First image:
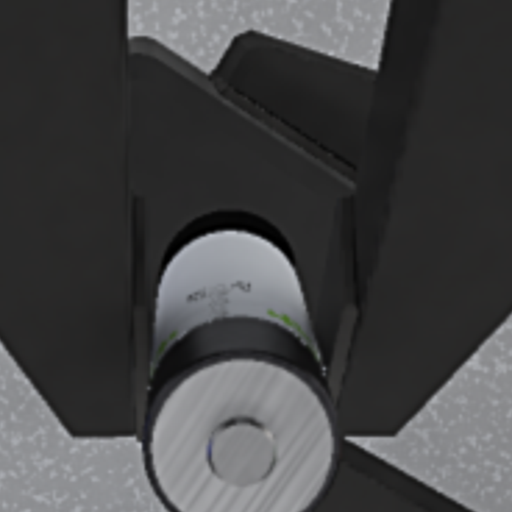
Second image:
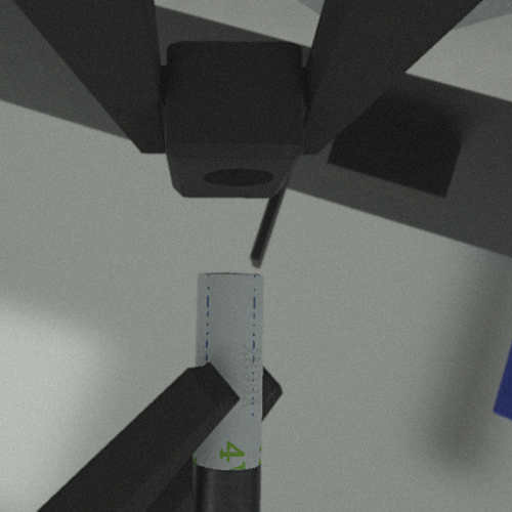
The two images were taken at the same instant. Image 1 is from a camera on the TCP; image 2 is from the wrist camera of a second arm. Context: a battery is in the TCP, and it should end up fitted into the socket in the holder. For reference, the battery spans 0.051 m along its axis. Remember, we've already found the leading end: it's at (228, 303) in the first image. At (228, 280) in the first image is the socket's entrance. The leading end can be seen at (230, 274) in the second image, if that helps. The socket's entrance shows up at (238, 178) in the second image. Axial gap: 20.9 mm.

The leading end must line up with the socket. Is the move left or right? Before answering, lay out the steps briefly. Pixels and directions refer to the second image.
Leading end at (230, 274), socket at (238, 178)
Gap along the axis ≈ 20.9 mm
Pushed straight in, it lands at (230, 180)
Its miss has a component of 8.1 px left
Scale that way ≈ 4.55 px/mm
Offset = 8.1 / 4.55 = 1.8 mm
So: Right
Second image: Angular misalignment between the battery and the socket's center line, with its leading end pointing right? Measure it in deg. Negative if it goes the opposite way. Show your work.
Leading end at (230, 274)
30 mm back along its center line: (227, 416)
If it were straight, that would be at (230, 417)
The difference has a component of 2.7 px left
At about 4.77 px/mm, that's 2.7 / 4.77 = 0.6 mm
Its back end leans asin(0.6 / 30) = 1° that way, so its leading end points right
So: 1
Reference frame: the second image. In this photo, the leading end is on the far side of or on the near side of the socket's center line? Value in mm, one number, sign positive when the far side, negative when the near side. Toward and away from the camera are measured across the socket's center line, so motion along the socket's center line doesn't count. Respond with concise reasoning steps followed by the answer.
The second image: leading end at (230, 274), socket at (238, 178)
The first image: leading end at (228, 303), socket at (228, 280)
Let g be the gap along the axis, d the offset away from the second image's camera, and s the offset to the right in the second image
s ≈ -1.8 mm
In the second image it looks 20.7 mm out along the axis: 0.97 g + 0.24 d = 20.7
In the first image it looks -0.3 mm across the axis (right is positive): -0.77 d - 0.64 s = -0.3
Solving: g = 20.9 mm, d = 1.9 mm
So: 1.9
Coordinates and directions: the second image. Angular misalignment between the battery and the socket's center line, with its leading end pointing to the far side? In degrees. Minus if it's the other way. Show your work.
If it were straight, the battery would be seen about 85° from end-on
It's seen about 87° from end-on
Its back end leans 87 - 85 = 2° to the far side, so its leading end points to the near side
So: -2
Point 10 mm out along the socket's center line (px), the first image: (231, 302)
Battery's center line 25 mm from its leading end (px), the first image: (234, 364)
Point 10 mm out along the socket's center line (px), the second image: (238, 223)
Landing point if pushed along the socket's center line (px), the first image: (221, 258)
